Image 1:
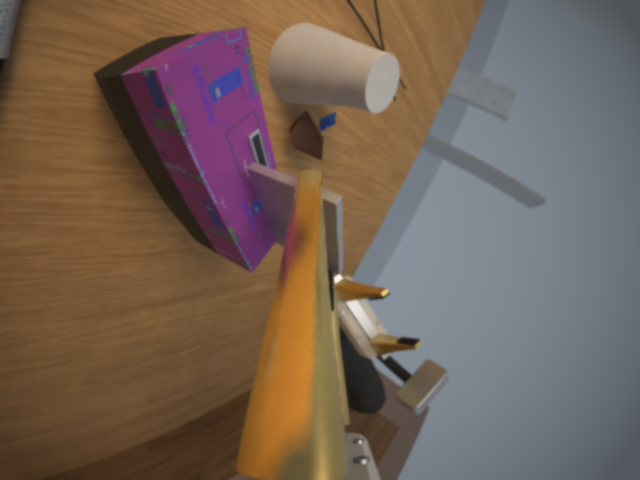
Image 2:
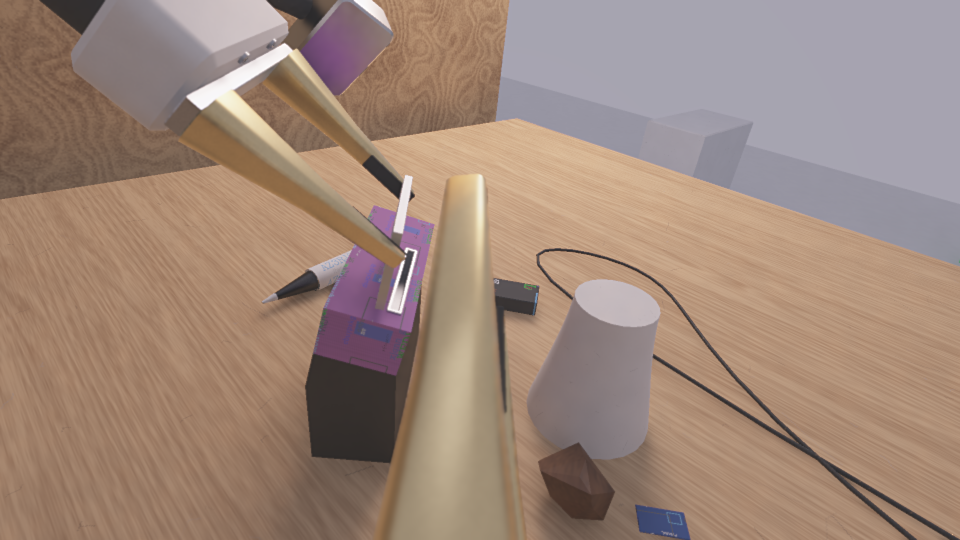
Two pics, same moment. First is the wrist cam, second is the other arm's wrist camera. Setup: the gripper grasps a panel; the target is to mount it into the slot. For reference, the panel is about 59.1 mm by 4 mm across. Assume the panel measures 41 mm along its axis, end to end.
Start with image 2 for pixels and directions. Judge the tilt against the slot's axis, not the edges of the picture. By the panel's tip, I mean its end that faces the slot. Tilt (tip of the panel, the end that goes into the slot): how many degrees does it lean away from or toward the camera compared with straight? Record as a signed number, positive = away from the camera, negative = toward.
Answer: 2°
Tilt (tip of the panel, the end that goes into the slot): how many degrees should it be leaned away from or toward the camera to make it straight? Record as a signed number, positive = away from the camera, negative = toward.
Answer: -2°
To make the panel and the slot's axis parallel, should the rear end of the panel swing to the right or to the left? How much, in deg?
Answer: Right, 2 degrees
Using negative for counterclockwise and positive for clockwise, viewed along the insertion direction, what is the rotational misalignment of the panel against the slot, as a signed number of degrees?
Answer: -4°
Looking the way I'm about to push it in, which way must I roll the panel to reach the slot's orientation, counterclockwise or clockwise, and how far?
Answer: Clockwise, 4°.
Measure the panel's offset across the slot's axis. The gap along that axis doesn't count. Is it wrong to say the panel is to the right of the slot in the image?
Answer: Yes
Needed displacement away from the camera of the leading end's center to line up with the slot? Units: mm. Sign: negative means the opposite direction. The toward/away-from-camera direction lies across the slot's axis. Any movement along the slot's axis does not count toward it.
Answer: 6
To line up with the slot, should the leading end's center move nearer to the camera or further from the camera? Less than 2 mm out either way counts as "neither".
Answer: Further
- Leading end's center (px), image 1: [266, 208]
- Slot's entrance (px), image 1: [269, 186]
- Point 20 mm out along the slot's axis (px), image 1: [303, 198]
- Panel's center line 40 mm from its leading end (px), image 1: [338, 243]
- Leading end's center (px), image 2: [386, 273]
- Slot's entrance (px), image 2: [403, 277]
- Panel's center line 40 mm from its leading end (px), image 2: [403, 203]
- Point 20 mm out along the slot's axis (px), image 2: [414, 244]
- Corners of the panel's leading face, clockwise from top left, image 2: [389, 243], [396, 244], [383, 310], [374, 308]
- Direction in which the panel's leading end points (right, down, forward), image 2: [-0.29, 0.80, 0.52]
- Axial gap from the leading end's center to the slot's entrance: 3 mm
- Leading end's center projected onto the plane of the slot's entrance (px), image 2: [385, 278]
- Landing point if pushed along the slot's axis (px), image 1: [261, 206]
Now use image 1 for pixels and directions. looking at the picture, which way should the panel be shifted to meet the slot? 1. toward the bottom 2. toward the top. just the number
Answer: 2
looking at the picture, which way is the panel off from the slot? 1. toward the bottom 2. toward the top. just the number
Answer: 1
